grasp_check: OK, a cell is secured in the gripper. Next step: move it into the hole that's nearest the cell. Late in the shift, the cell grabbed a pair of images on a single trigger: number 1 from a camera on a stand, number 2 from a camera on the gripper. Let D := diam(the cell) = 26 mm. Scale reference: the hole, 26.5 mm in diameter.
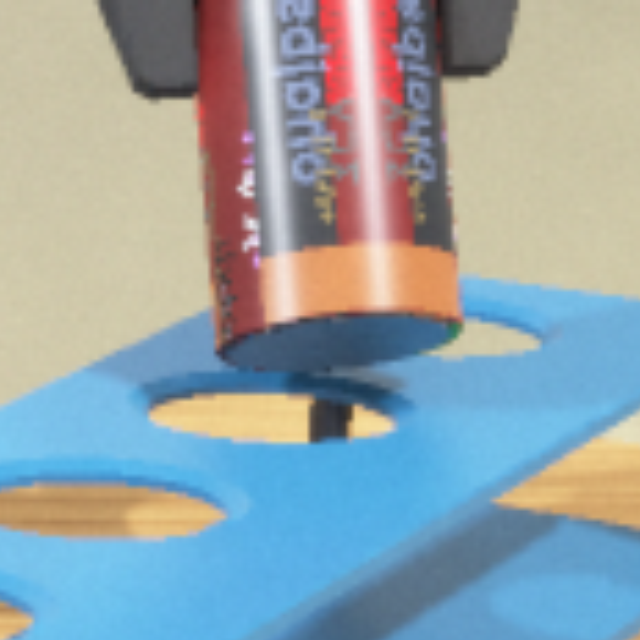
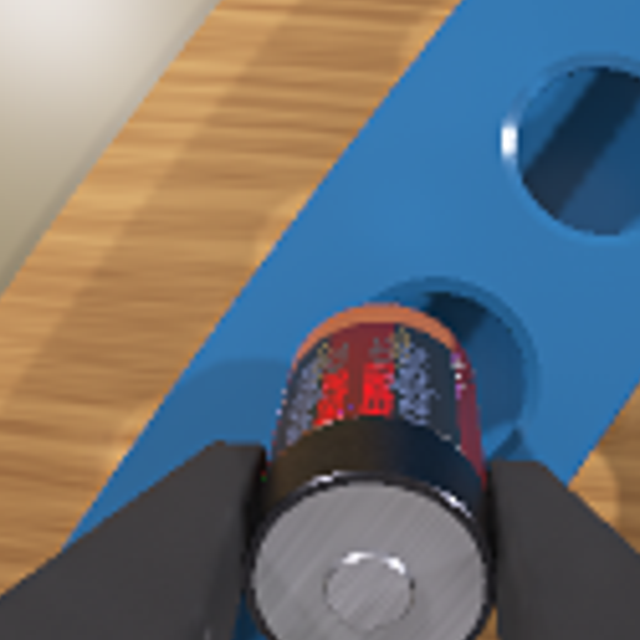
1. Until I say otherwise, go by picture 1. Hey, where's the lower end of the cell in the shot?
[339, 345]
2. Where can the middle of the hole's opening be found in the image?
[271, 405]
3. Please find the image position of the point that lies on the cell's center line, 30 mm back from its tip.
[316, 67]
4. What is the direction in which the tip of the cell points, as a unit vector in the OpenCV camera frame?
[0.08, 1.00, -0.04]
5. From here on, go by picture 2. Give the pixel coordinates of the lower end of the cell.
[381, 391]
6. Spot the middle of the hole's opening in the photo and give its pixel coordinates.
[435, 381]
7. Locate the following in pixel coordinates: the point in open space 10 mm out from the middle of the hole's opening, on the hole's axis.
[433, 374]
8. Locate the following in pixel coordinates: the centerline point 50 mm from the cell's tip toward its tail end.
[369, 587]
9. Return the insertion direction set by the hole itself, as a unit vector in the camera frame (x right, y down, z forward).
[0.03, 0.04, 1.00]
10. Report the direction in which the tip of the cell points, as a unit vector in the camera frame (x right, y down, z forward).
[-0.01, -0.42, 0.91]
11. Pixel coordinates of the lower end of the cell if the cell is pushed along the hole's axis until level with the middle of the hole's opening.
[384, 394]
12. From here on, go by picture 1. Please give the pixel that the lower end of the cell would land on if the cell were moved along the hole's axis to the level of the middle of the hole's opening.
[335, 399]
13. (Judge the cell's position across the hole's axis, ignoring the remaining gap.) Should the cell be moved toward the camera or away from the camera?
toward the camera
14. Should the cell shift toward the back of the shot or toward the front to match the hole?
Toward the front
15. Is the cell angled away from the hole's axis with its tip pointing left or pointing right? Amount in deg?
right, 8°
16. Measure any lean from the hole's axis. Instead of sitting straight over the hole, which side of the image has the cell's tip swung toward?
Right
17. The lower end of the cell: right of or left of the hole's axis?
right
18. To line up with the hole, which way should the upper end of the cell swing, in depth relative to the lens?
Toward the lens
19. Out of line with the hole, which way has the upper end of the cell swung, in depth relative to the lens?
Away from the lens
